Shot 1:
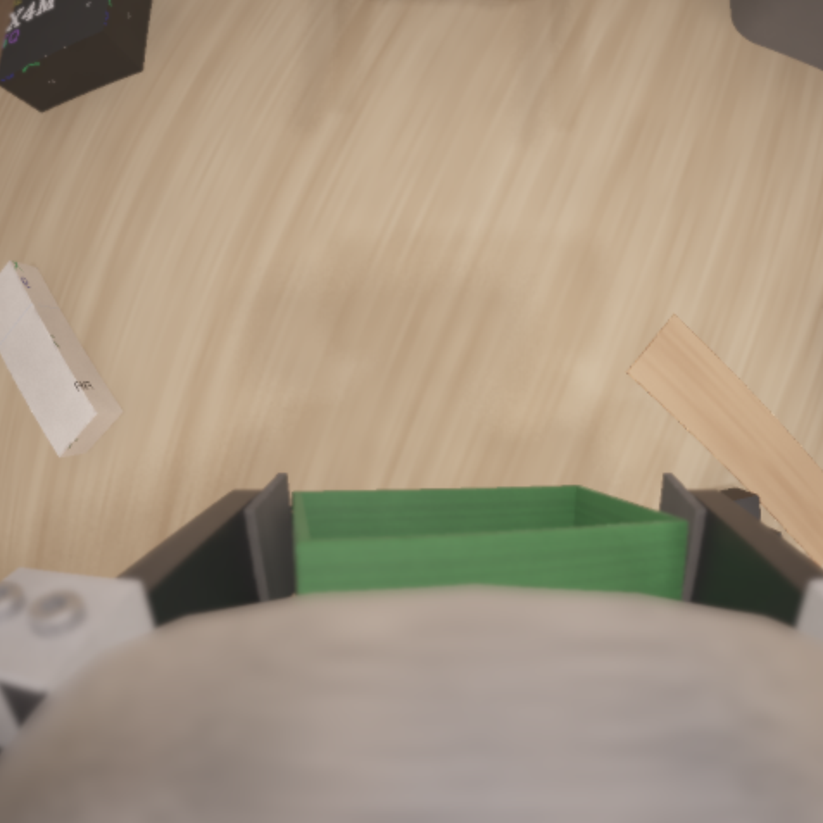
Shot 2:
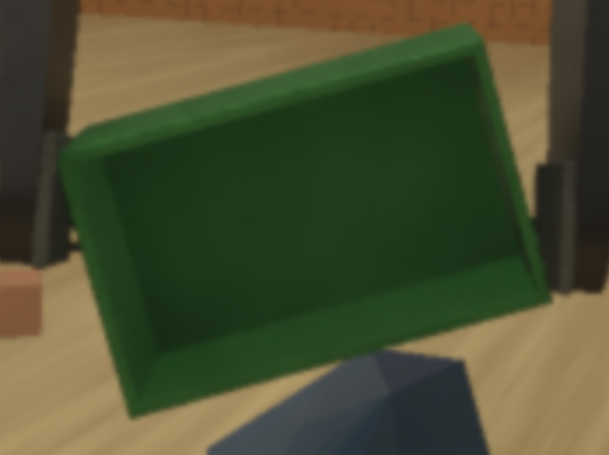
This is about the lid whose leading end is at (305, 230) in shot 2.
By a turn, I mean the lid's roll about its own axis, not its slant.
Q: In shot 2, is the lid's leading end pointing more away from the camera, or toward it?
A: Toward
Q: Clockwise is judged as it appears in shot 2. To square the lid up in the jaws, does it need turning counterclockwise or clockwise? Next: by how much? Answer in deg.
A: Clockwise, 19 degrees
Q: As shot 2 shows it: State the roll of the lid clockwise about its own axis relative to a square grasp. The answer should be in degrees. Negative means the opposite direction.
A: -19
